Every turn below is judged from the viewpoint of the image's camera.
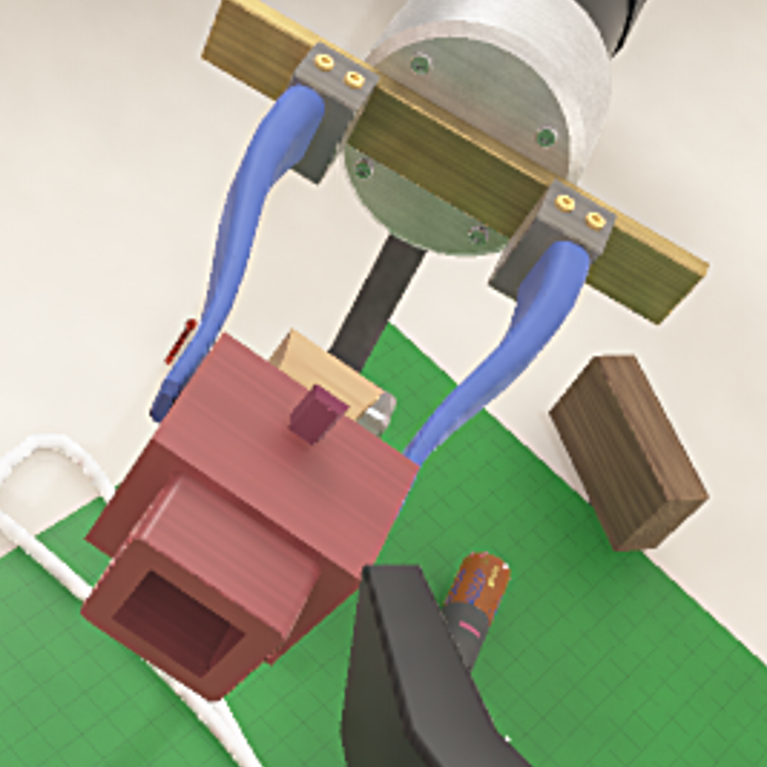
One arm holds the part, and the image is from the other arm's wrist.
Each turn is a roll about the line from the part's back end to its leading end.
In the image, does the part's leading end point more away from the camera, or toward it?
toward
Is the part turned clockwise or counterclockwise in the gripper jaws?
clockwise
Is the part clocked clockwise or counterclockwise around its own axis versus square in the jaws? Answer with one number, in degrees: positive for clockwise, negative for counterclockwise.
5
